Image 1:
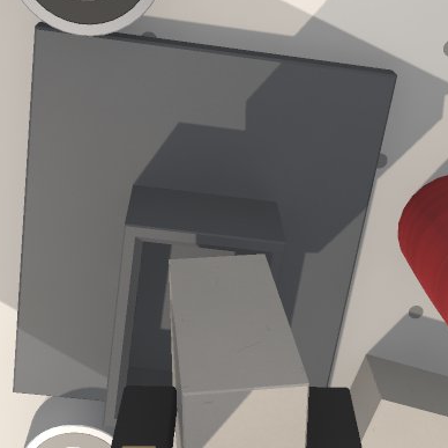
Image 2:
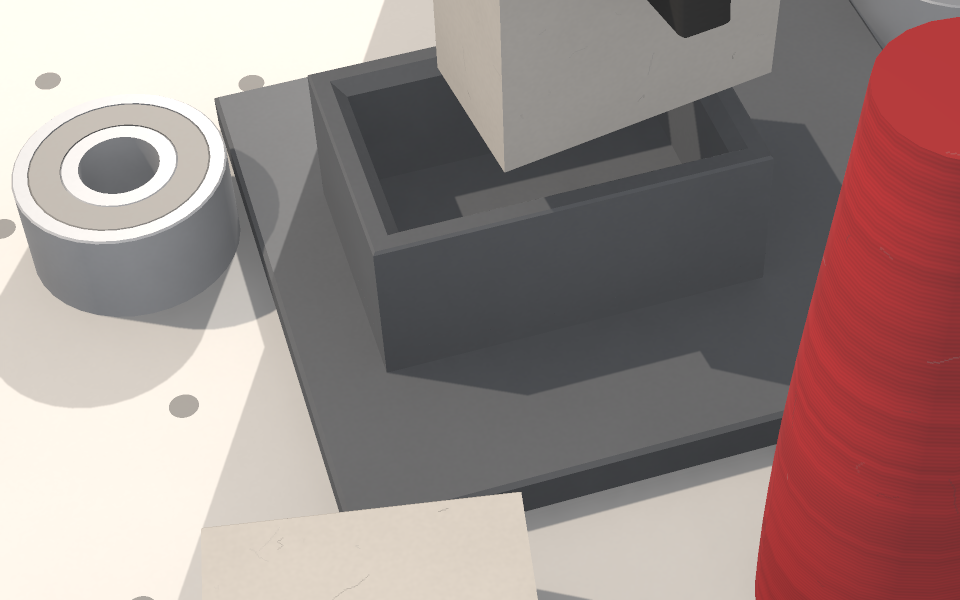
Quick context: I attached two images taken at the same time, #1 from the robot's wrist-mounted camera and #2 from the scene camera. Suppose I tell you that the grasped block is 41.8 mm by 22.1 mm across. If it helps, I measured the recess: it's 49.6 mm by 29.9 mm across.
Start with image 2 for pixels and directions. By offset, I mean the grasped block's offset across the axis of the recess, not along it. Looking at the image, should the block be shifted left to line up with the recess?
Yes
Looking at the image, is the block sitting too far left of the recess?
No
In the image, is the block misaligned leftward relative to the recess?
No
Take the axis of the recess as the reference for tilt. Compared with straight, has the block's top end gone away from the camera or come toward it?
Toward
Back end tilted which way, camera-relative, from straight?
Toward the camera.
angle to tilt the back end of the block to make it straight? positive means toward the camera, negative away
-5°
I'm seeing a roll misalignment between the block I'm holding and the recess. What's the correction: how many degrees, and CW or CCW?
8° CW
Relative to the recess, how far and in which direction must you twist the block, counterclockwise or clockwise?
Twist it 8° clockwise.
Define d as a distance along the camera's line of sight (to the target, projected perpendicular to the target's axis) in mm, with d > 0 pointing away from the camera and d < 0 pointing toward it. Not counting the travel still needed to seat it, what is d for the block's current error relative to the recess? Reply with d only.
-2.4
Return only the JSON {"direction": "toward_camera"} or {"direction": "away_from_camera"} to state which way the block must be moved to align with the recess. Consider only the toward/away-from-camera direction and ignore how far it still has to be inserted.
{"direction": "away_from_camera"}
